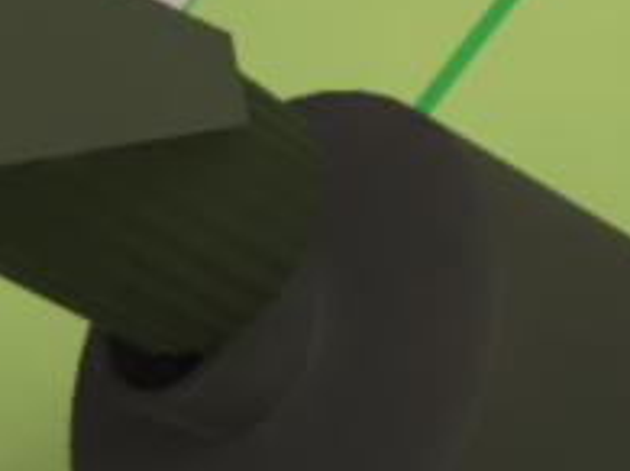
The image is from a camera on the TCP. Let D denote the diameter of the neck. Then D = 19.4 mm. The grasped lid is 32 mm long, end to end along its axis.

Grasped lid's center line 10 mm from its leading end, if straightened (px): (130, 184)
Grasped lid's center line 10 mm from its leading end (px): (137, 178)
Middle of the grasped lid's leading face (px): (208, 221)
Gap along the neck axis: 0.0036 m
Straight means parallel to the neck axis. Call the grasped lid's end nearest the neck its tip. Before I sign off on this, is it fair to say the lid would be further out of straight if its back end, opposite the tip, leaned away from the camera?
No
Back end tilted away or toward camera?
toward
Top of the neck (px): (167, 310)
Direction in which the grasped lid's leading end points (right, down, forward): [0.50, 0.43, 0.76]
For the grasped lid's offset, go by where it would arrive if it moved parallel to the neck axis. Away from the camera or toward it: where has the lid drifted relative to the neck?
Toward it
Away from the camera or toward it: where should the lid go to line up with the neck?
Away from it
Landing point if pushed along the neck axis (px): (235, 233)
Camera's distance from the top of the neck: 18.9 cm
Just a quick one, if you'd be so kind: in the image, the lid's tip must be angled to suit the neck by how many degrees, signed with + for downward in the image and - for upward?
-4.3°
